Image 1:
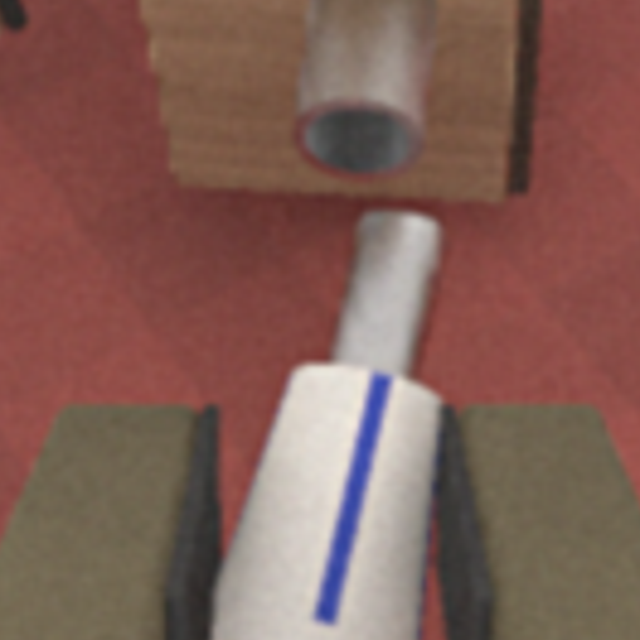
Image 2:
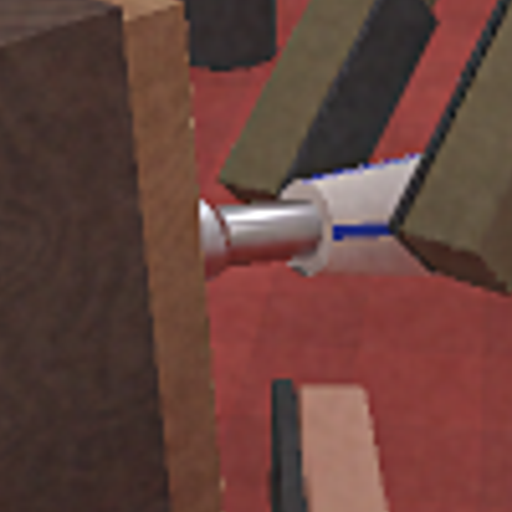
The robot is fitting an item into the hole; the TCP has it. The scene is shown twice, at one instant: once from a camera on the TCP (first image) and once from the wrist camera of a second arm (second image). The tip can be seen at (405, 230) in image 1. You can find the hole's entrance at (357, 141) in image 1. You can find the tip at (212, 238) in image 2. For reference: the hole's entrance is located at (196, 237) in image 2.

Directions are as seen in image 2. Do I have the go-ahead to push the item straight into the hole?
No. Swing the item's tail end 16 degrees up in the image, pivoting on its tip. Move the item 1.0 mm up in the image and 6.3 mm closer to the camera. Then guide it straight in.

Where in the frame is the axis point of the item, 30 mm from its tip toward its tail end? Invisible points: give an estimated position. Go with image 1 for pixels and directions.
(331, 553)

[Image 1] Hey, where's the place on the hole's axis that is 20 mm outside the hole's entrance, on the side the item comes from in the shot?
(335, 328)

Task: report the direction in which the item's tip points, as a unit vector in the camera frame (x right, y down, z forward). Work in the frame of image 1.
[0.22, -0.94, 0.27]

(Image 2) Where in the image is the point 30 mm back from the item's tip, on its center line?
(382, 219)

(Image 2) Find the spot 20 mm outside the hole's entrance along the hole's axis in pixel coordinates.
(308, 185)

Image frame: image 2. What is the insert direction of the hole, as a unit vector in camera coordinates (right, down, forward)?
[-0.76, 0.35, -0.55]

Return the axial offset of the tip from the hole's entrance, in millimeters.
6.3 mm

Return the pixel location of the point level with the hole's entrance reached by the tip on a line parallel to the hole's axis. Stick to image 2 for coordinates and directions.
(176, 255)

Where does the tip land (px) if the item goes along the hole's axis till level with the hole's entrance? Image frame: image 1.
(411, 174)
